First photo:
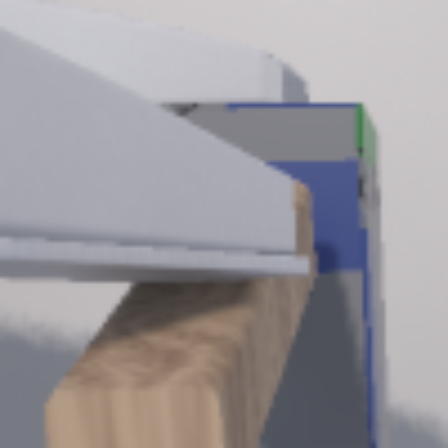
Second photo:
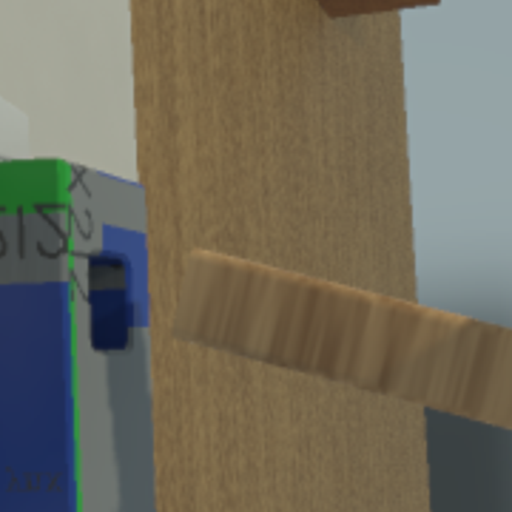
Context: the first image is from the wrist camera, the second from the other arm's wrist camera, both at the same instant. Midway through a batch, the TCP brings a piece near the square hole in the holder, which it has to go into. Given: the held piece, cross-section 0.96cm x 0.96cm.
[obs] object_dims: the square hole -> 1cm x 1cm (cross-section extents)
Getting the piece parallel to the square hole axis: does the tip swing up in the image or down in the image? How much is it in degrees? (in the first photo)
Down, 16°
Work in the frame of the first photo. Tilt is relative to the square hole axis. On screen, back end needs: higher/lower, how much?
Higher, 16°
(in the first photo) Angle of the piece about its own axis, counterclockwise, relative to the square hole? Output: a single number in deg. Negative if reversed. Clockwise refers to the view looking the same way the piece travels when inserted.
0
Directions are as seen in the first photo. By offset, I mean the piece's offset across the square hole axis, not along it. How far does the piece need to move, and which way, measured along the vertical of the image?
0.7 mm toward the bottom
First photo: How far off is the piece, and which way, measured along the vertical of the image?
0.7 mm toward the top
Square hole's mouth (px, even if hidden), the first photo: (251, 249)
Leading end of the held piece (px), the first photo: (258, 234)
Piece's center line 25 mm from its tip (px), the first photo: (224, 301)
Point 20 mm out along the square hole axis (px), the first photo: (221, 233)
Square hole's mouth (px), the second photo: (111, 303)
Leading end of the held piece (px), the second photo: (196, 294)
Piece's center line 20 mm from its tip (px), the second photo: (376, 341)
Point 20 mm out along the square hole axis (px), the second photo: (294, 296)
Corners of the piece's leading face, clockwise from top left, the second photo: (191, 247), (222, 253), (202, 338), (169, 338)
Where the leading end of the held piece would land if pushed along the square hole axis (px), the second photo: (118, 297)
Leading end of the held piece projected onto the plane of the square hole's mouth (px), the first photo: (270, 241)
